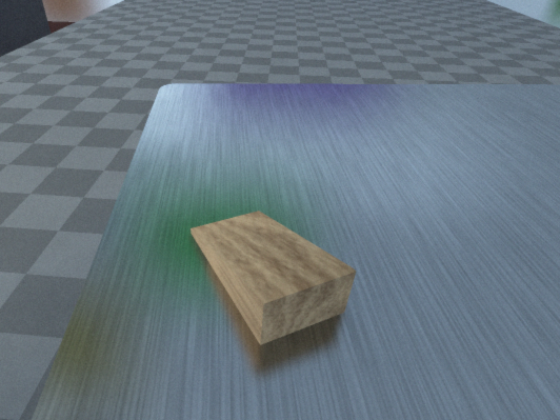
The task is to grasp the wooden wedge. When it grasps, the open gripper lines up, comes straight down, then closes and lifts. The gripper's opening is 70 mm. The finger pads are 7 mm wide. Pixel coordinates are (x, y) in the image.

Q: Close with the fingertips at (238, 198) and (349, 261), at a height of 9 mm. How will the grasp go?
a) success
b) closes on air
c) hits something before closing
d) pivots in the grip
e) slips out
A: e
